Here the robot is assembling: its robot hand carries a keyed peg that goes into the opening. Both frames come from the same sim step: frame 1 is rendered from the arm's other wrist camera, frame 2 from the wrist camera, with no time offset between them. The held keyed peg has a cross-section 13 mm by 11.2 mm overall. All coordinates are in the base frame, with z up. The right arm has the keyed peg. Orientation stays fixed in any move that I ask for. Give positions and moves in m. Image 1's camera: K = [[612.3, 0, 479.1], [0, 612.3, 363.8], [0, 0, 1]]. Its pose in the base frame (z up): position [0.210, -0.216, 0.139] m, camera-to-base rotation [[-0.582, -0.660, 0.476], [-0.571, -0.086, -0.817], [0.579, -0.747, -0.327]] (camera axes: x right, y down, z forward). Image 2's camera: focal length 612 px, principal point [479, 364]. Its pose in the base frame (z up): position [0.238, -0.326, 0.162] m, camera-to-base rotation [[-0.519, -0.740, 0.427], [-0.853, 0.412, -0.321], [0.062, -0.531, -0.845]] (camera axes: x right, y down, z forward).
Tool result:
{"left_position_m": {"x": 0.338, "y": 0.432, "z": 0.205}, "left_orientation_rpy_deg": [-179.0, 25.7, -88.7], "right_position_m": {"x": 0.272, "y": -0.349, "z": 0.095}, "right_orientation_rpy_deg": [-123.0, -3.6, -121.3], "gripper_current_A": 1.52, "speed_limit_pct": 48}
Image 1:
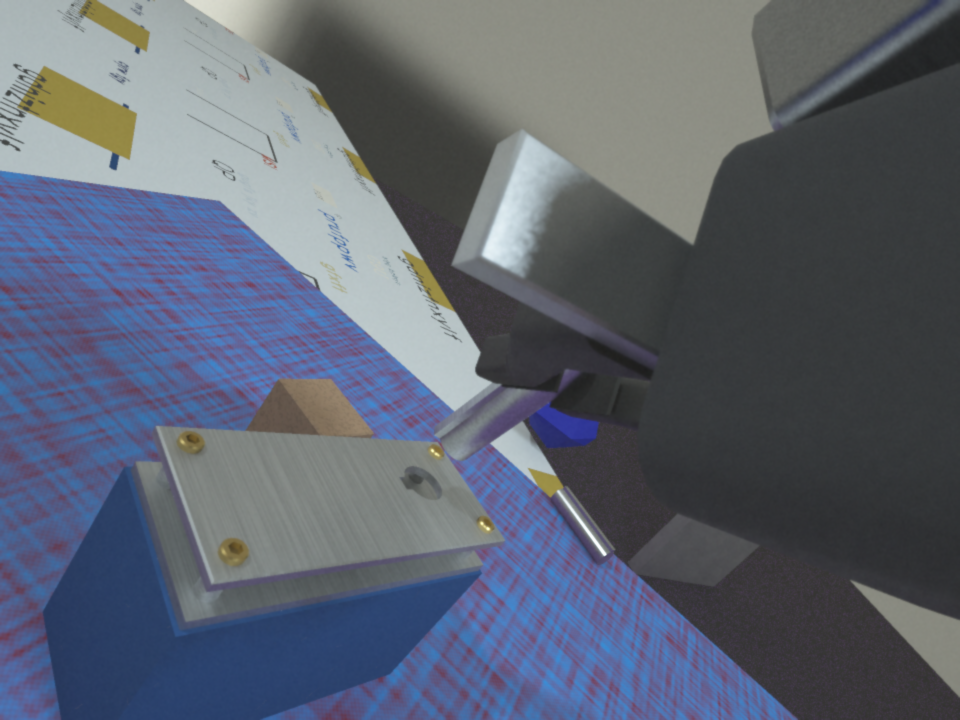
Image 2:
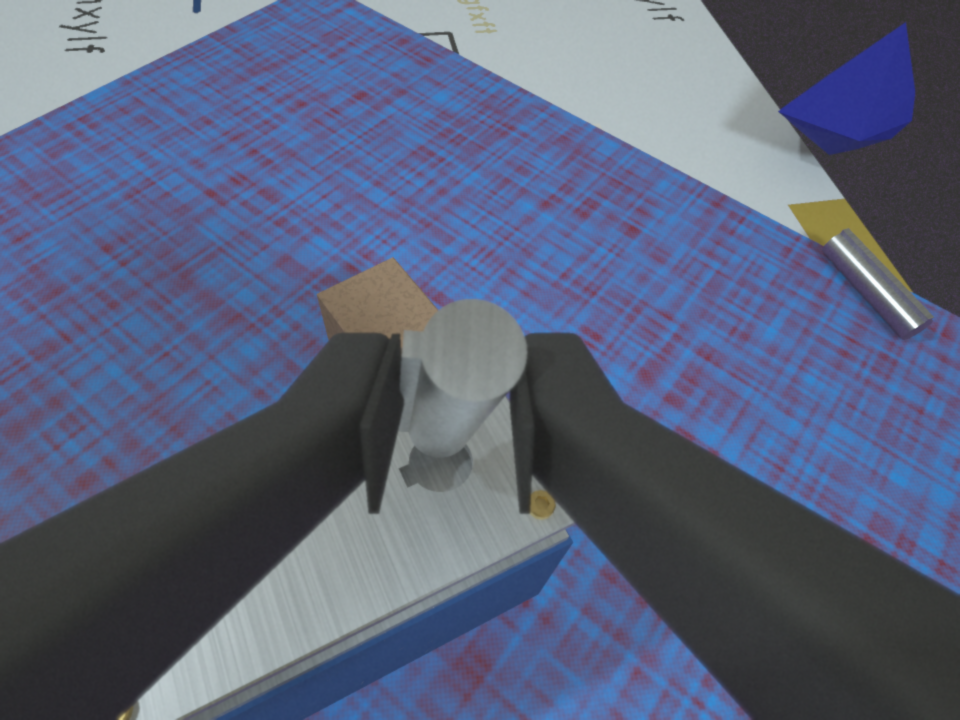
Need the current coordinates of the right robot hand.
{"x": 0.272, "y": -0.349, "z": 0.095}
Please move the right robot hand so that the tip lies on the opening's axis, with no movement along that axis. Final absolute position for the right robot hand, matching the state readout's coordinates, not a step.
{"x": 0.272, "y": -0.349, "z": 0.095}
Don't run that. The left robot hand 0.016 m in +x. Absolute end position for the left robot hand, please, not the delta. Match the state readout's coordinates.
{"x": 0.354, "y": 0.432, "z": 0.205}
